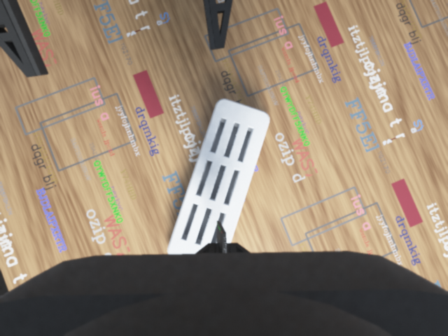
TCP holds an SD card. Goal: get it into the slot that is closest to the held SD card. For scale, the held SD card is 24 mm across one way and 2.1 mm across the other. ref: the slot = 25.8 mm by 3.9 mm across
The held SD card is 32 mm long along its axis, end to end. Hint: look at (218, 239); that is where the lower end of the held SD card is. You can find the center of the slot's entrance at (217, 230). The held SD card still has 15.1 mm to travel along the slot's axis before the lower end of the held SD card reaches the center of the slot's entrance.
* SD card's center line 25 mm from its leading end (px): (223, 252)
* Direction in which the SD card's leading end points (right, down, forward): [-0.13, 0.02, 0.99]
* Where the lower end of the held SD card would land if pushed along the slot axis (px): (218, 233)
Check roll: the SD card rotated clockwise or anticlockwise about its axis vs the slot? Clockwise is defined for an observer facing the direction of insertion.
Anticlockwise
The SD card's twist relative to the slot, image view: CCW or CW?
CCW
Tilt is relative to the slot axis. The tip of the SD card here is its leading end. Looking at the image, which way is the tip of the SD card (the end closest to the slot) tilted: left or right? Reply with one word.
left
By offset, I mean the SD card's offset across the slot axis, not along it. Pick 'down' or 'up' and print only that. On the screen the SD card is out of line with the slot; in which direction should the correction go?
up
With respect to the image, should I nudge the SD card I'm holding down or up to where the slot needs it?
up
